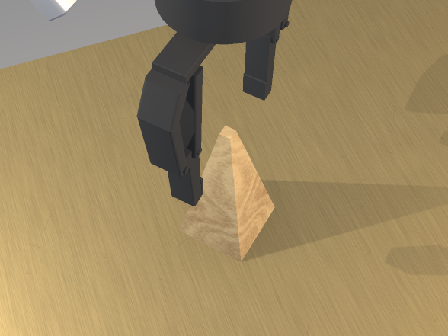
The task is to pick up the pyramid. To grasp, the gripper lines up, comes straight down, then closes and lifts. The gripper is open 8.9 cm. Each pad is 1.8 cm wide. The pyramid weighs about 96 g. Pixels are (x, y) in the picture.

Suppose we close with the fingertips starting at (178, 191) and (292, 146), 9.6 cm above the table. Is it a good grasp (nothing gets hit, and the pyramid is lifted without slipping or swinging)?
No
